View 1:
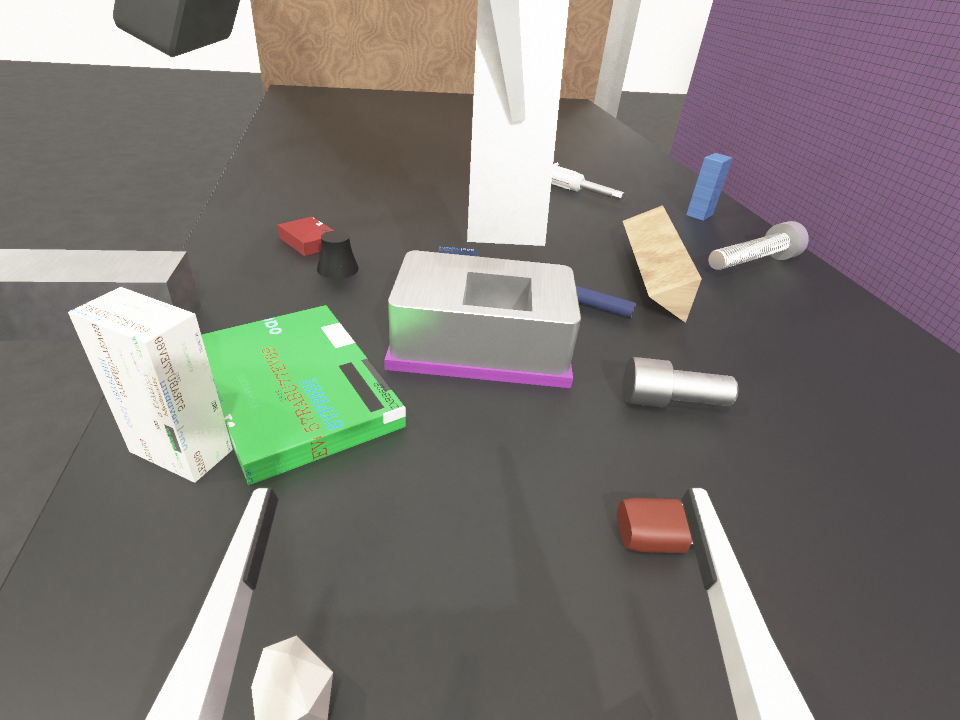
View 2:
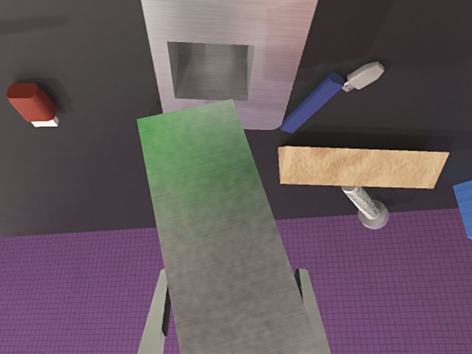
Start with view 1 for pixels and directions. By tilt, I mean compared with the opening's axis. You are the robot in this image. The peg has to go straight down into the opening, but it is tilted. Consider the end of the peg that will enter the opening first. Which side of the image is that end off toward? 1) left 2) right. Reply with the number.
2
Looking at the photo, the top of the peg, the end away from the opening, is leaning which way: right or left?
left
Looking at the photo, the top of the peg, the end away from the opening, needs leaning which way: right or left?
right
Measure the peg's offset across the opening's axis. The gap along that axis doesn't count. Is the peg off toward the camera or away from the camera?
toward the camera
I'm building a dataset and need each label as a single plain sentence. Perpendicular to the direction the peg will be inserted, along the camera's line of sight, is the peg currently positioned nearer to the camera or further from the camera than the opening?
It is positioned nearer to the camera.
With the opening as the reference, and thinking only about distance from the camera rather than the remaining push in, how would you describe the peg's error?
Closer to the camera than the target
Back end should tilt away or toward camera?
toward
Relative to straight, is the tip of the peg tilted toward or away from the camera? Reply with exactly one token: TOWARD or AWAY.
TOWARD
